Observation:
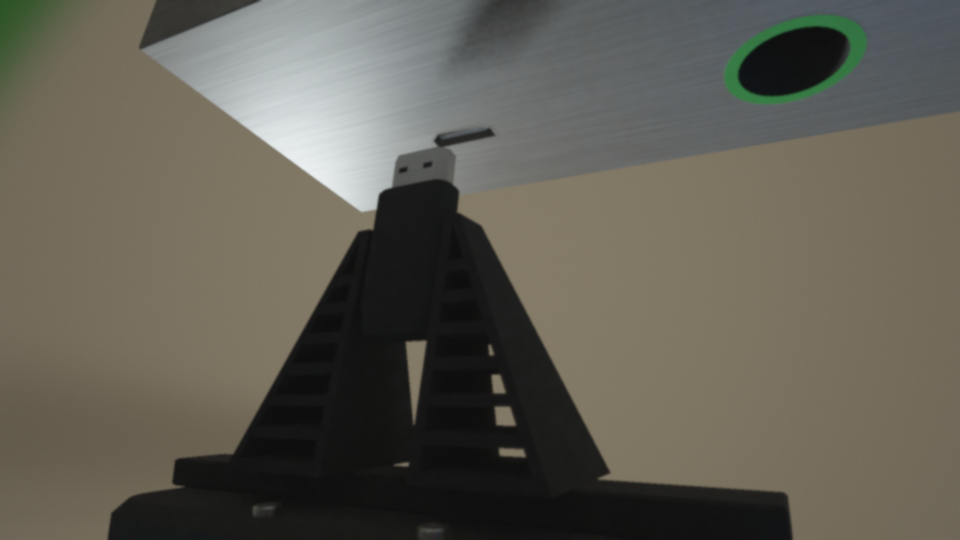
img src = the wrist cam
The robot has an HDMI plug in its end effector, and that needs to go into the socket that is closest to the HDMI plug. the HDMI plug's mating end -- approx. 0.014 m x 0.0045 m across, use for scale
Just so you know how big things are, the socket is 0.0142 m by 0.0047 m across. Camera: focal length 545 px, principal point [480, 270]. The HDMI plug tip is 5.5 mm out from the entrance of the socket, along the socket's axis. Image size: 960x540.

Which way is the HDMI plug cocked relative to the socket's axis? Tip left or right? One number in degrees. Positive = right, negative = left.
0
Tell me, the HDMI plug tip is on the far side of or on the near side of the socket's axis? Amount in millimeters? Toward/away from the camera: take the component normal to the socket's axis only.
1.2 mm to the far side
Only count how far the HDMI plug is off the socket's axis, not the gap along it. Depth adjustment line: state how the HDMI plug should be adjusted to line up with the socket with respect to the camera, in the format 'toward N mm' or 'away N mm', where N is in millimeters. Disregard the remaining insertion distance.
toward 1.2 mm
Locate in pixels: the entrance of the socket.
[462, 136]
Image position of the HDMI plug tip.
[423, 155]
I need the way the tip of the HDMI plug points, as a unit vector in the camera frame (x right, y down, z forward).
[0.07, -0.93, 0.36]
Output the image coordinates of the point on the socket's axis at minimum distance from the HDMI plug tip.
[460, 157]
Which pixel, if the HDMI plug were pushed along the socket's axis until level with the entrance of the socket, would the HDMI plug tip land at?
[425, 134]
